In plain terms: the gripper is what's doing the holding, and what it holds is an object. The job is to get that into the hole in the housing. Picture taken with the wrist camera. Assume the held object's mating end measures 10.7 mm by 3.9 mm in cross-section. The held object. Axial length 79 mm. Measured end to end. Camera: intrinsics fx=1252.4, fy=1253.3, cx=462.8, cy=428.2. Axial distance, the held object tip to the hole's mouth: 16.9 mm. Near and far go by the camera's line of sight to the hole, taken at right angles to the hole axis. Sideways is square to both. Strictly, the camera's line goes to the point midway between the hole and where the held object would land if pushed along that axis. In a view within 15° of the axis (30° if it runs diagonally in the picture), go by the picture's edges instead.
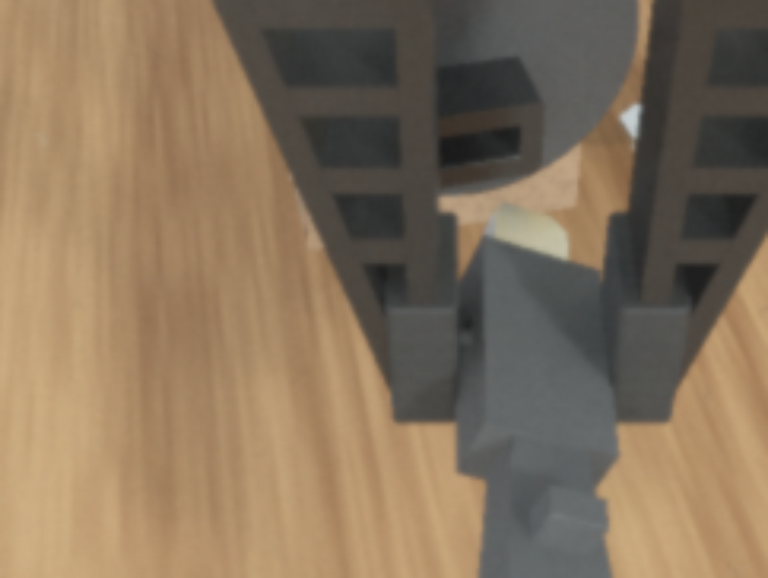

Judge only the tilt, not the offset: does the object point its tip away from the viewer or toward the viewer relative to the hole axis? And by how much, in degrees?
5° away
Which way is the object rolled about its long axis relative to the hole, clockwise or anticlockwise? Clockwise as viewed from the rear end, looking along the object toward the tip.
clockwise
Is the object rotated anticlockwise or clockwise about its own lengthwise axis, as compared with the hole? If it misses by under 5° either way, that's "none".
clockwise
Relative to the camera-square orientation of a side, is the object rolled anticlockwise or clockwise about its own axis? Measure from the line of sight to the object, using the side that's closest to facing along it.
clockwise
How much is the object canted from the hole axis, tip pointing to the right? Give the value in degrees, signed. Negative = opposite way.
13
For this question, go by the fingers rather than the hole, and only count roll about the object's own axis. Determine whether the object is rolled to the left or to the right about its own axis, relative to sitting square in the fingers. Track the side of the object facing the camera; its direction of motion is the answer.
right
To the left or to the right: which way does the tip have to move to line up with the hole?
left
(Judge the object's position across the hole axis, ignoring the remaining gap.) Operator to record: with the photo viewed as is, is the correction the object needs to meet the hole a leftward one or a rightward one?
Leftward
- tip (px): [524, 216]
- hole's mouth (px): [480, 147]
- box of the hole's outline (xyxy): [439, 126, 520, 169]
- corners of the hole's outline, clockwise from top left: [439, 138], [520, 126], [519, 156], [440, 169]
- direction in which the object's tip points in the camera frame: [0.00, -0.74, 0.67]
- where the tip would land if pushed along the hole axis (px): [492, 146]
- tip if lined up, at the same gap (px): [511, 218]
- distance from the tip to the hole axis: 1.8 mm
